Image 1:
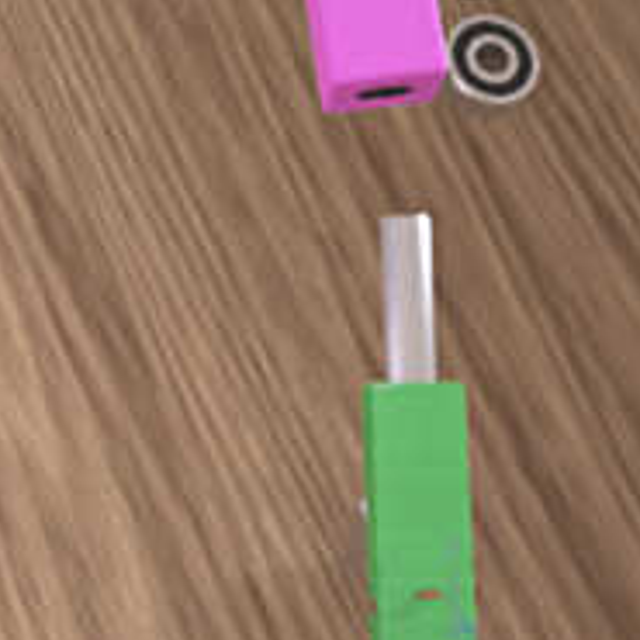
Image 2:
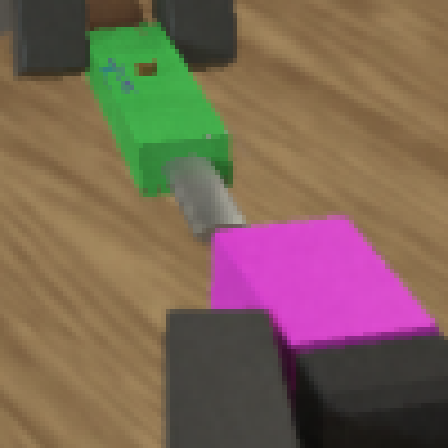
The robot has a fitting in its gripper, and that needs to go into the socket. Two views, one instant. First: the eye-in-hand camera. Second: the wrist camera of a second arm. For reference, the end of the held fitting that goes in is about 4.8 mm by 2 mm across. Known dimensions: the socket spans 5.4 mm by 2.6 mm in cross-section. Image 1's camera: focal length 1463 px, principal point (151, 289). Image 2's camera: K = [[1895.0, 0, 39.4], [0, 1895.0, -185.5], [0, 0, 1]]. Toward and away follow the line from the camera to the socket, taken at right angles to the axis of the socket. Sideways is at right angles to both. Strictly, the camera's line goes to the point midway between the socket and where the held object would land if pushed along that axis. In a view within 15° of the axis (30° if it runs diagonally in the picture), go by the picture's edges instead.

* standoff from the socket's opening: 11.7 mm
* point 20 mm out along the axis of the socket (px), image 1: (420, 295)

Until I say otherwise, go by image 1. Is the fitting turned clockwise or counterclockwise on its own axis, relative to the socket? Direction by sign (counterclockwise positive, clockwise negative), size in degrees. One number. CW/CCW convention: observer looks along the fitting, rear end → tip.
-4

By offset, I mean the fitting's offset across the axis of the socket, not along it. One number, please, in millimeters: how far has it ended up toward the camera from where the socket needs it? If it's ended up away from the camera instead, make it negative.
-3.0 mm

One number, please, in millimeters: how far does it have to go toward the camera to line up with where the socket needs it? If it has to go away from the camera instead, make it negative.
+3.0 mm
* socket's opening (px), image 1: (384, 92)
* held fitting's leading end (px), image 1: (404, 218)
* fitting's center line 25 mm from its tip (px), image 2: (167, 131)
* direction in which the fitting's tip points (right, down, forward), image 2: [0.12, 0.18, -0.98]

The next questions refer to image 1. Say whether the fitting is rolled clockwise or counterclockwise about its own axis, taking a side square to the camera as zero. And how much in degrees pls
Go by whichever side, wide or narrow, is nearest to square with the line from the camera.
Hard to tell from this view: probably between 18° clockwise and 14° counterclockwise. A closer look or another angle would help.
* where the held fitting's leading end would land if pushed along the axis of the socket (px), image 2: (272, 304)
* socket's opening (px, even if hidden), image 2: (277, 269)

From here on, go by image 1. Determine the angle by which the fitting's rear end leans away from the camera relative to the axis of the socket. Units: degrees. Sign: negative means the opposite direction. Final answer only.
4

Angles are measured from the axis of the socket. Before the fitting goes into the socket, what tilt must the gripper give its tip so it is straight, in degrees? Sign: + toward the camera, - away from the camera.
-4°
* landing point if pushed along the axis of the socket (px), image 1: (384, 103)
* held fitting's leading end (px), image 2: (223, 234)
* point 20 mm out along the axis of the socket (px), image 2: (197, 158)

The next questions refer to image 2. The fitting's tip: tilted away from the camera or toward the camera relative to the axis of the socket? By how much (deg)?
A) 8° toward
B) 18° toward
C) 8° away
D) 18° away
A

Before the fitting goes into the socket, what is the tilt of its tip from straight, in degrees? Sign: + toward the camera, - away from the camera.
+8°

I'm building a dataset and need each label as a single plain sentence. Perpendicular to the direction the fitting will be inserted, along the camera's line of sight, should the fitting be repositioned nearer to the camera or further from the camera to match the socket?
It should be repositioned nearer to the camera.

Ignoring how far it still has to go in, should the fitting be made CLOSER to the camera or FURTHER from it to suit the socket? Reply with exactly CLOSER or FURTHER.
CLOSER

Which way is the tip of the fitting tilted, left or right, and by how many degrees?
Left, 3 degrees
